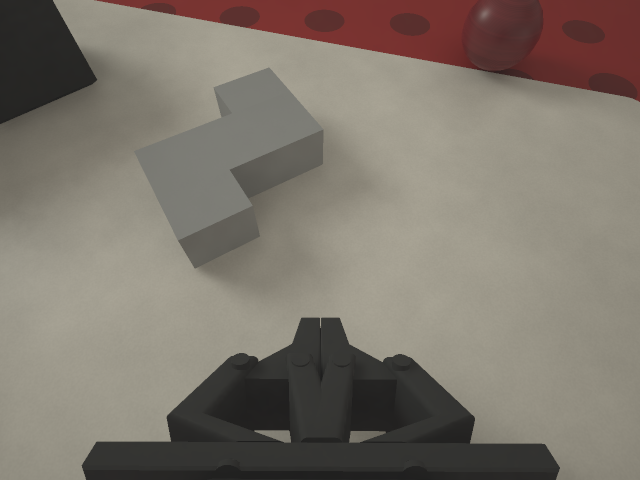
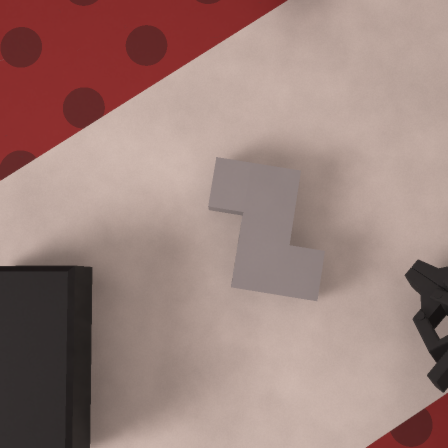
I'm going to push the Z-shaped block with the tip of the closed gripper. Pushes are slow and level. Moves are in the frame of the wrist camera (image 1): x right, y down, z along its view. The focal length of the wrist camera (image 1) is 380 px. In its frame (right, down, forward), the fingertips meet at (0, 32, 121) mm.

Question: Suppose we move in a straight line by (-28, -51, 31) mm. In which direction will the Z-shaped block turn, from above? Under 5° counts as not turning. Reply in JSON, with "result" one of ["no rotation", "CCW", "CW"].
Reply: {"result": "no rotation"}
